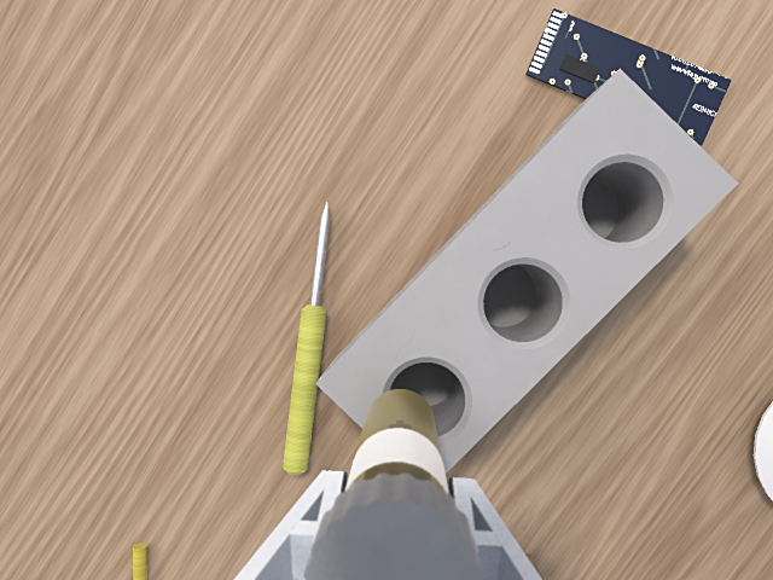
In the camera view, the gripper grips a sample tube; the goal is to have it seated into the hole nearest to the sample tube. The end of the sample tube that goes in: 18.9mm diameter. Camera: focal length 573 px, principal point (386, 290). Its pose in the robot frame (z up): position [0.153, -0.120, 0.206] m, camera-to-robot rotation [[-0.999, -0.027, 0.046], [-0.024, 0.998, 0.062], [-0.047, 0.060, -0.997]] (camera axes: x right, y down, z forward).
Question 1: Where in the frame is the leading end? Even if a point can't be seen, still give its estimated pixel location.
(400, 422)

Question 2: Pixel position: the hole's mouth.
(426, 402)

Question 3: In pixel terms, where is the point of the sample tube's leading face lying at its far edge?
(400, 452)

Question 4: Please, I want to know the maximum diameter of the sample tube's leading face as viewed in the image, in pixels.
62

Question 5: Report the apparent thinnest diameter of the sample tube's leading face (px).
60

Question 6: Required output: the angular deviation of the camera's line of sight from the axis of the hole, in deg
15

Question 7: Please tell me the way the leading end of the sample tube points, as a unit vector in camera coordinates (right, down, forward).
[0.04, -0.03, 1.00]

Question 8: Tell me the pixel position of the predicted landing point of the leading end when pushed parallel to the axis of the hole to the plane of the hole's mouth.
(400, 415)

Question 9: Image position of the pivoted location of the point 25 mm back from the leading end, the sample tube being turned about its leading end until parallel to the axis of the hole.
(397, 453)

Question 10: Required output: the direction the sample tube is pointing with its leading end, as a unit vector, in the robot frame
[0.01, 0.03, -1.00]

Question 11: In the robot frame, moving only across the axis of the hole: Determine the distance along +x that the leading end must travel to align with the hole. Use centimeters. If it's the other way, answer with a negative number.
-0.73

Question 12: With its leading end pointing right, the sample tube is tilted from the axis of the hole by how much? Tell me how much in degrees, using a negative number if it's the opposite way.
-1

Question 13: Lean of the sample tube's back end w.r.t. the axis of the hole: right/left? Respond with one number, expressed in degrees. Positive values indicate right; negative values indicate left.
1

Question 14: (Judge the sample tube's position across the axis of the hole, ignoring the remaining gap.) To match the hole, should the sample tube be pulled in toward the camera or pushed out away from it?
Pulled in

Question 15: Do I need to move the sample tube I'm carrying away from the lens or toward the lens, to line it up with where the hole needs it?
I need to move it toward the lens.

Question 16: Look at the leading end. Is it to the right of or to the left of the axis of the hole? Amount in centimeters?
0.74 cm left

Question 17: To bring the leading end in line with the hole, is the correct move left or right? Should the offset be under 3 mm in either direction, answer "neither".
right

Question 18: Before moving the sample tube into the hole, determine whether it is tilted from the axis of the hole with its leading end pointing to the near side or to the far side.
far side

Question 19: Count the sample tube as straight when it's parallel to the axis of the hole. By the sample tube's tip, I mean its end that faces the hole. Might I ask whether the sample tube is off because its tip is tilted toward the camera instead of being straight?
No

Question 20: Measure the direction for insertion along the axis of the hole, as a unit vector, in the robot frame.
[0.00, 0.00, -1.00]

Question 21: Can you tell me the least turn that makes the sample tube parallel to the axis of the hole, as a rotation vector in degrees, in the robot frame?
[-2, 1, 0]

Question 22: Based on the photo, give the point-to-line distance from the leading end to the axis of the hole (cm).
0.84
